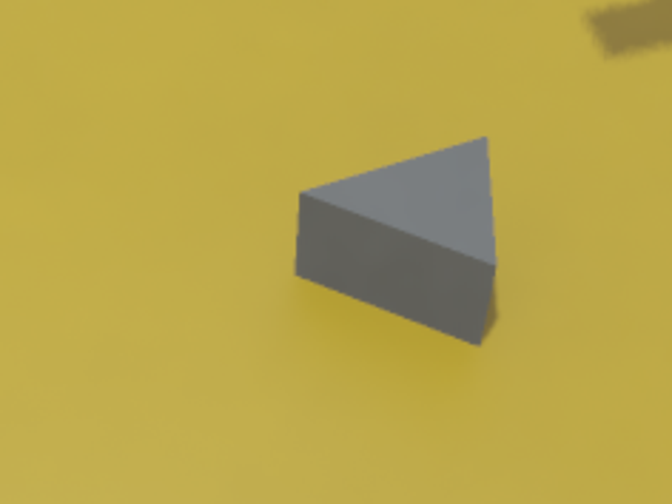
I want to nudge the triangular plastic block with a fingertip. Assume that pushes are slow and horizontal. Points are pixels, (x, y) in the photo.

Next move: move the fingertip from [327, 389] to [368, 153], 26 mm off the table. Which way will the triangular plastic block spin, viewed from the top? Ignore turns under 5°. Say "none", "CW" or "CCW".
CW
